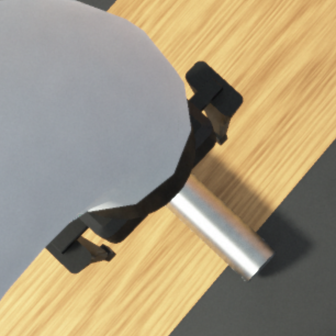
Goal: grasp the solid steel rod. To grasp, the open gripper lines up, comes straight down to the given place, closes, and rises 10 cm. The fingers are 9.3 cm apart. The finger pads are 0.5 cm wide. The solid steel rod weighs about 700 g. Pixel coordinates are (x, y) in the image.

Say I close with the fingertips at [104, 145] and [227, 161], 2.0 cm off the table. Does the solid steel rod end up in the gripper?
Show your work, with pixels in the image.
Way in: clear.
The fingers overlap it by 0.9 cm from their tips.
They meet a corner or a slope.
That's too steep for friction to hold.
Answer: No.
